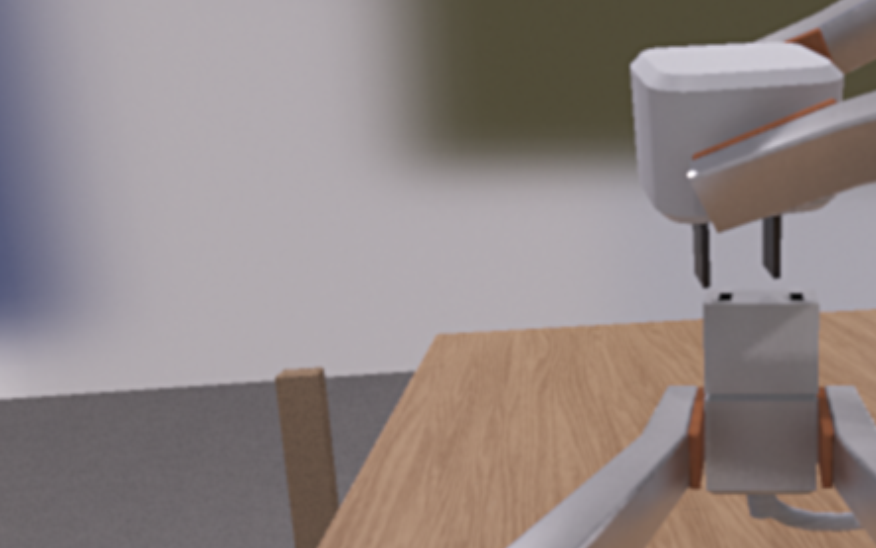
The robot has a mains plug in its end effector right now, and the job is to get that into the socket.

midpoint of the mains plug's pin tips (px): (737, 277)
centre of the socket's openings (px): (761, 296)
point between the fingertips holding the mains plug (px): (710, 140)
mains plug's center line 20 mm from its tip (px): (735, 168)
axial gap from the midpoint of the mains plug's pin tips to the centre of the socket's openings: 3.5 mm
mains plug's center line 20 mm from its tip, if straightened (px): (736, 163)
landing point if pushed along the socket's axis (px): (737, 296)

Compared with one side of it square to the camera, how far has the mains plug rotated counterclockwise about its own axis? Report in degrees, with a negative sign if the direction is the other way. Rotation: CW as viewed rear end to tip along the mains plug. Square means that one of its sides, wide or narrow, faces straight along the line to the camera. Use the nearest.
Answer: 15

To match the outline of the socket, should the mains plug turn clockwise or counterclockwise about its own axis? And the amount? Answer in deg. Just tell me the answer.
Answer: 17° clockwise

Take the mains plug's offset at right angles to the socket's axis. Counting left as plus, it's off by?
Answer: 4.2 mm

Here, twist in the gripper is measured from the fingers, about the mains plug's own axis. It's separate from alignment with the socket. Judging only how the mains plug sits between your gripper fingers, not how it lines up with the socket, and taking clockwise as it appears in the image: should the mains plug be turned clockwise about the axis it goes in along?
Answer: Yes

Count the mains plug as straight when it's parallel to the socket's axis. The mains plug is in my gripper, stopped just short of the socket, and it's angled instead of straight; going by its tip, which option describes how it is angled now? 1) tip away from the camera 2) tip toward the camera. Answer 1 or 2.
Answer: 1

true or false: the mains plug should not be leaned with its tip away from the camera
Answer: true
